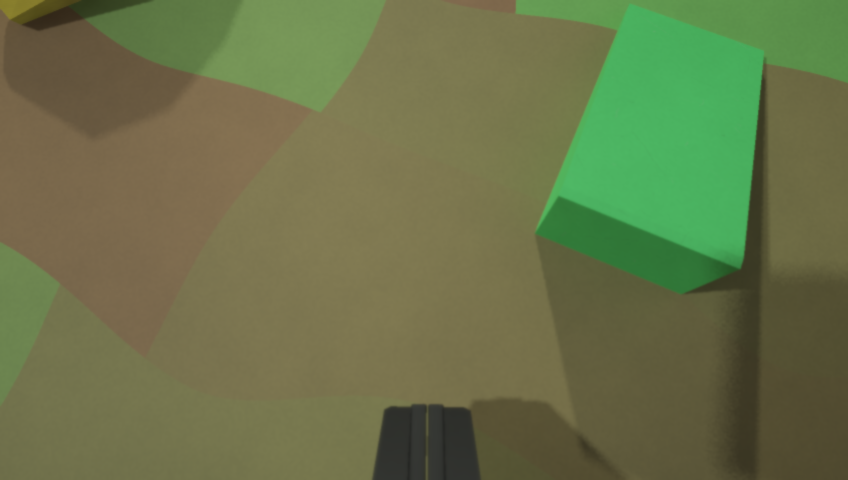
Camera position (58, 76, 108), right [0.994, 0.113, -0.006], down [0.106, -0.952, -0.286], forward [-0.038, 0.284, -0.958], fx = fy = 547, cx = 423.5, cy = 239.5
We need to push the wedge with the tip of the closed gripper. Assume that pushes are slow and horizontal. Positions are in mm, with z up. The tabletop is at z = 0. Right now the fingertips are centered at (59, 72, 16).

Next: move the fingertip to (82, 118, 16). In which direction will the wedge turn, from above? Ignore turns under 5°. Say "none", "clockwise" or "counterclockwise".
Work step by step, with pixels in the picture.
The push goes from (427, 425) to (583, 172).
In the picture, it goes mostly up.
The center of mass is at (654, 156). Projected to the push's height, it's at (673, 135).
The push's line passes left of the center of mass.
Pushing up, left of the center of mass, turns it clockwise.
Answer: clockwise

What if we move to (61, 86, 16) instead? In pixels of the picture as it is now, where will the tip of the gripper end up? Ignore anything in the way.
(448, 337)

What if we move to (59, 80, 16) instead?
(432, 376)

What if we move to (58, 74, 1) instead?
(426, 414)
